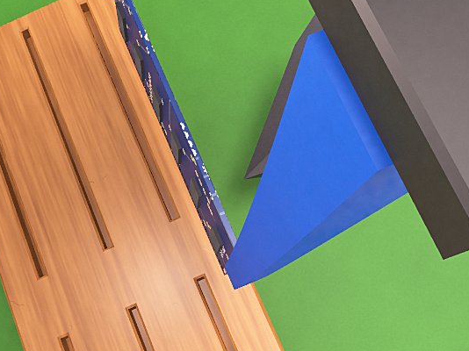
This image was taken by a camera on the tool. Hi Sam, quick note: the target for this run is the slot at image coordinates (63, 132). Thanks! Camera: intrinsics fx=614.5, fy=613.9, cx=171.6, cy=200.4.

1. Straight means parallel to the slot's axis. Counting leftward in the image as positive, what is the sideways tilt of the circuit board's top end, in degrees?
-8°

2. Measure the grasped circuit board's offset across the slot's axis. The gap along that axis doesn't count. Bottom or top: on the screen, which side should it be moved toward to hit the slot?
top

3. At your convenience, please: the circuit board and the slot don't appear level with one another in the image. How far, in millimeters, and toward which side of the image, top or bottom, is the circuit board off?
Toward the bottom, 11 mm

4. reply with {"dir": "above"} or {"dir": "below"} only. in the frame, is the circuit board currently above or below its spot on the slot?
{"dir": "below"}

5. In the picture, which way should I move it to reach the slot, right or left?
left

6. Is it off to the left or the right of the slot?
right
